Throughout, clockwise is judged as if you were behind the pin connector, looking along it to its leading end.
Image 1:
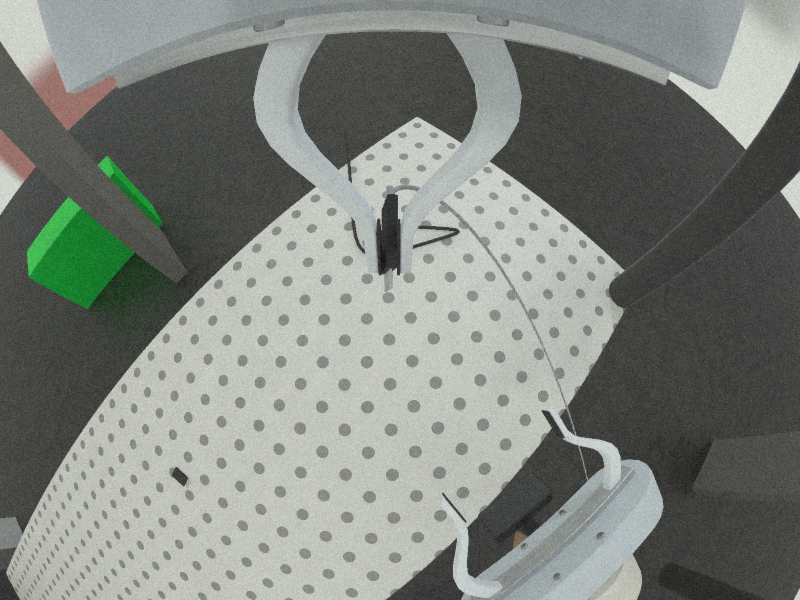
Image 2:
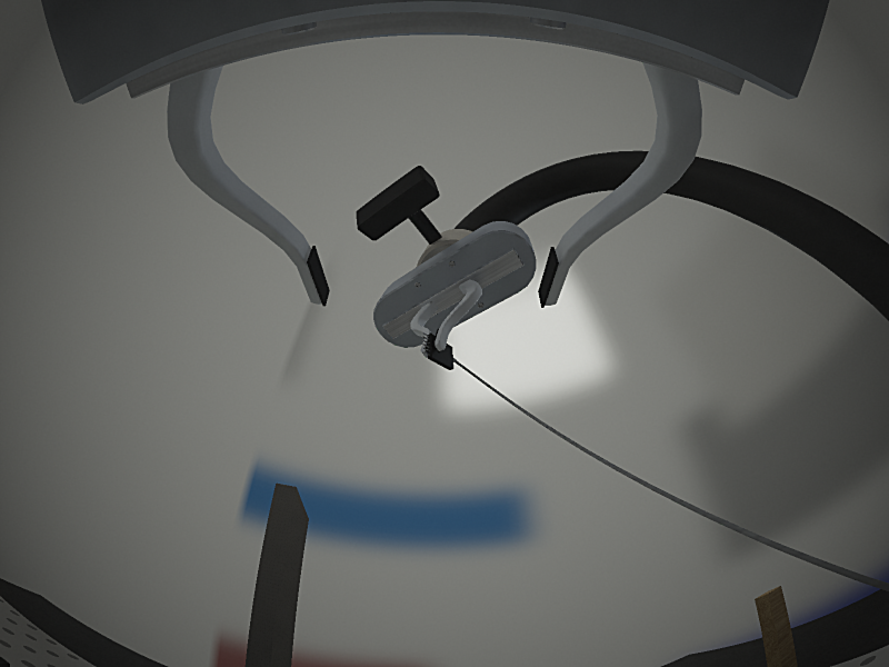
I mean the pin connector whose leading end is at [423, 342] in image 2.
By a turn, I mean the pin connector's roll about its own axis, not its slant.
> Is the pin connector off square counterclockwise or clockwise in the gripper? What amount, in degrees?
Counterclockwise, 10 degrees
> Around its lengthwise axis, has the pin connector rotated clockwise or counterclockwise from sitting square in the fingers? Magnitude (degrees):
Counterclockwise, 10 degrees
